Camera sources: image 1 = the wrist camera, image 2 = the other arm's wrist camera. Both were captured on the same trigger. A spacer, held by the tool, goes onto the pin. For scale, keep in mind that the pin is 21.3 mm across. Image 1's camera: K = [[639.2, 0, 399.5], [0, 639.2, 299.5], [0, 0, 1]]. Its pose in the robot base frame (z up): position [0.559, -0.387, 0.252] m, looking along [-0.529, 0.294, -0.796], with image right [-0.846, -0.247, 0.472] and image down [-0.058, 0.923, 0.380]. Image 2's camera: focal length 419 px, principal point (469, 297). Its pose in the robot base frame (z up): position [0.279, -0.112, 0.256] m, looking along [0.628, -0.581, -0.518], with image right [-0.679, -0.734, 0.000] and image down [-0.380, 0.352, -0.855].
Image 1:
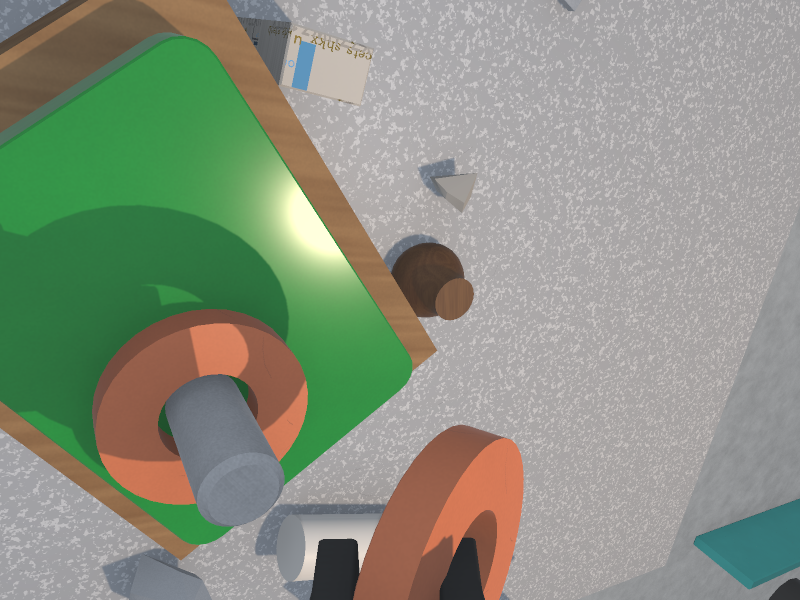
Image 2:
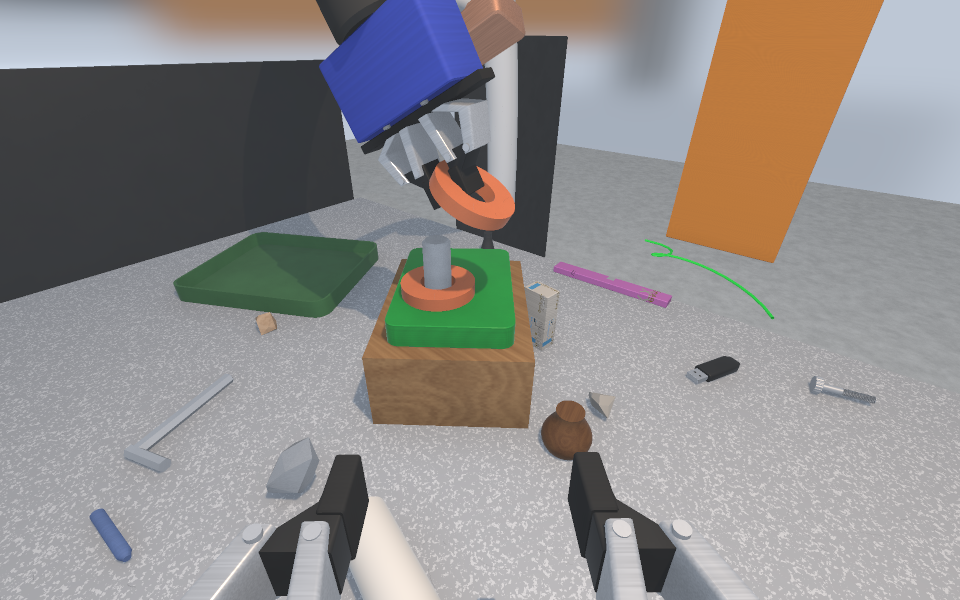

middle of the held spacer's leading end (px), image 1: (426, 557)

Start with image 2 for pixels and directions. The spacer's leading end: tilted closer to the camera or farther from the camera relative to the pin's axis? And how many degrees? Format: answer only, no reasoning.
farther, 16°

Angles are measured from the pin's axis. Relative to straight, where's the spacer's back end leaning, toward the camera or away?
It's leaning toward the camera.
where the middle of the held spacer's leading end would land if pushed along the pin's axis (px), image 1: (357, 460)
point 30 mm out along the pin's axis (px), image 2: (434, 200)
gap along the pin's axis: 35.5 mm
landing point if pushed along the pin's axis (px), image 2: (469, 248)
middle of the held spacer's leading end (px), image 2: (469, 200)
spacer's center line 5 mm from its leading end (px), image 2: (472, 194)
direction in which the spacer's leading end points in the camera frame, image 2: [-0.45, 0.62, 0.64]
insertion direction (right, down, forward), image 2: [0.00, 0.86, 0.52]
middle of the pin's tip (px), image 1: (244, 495)
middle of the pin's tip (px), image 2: (436, 239)

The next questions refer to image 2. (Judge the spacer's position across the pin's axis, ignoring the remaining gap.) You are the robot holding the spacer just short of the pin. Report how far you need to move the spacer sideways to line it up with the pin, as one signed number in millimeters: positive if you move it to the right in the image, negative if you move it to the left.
-24.0 mm

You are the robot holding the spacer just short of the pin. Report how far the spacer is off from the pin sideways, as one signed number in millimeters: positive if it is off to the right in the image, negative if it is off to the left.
+24.0 mm

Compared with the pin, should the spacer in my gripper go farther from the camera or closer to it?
It should go farther from the camera.

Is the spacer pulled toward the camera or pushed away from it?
pulled

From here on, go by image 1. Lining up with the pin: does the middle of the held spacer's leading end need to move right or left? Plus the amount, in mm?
left, 27.5 mm

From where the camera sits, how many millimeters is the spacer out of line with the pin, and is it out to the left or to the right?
27.5 mm, to the right
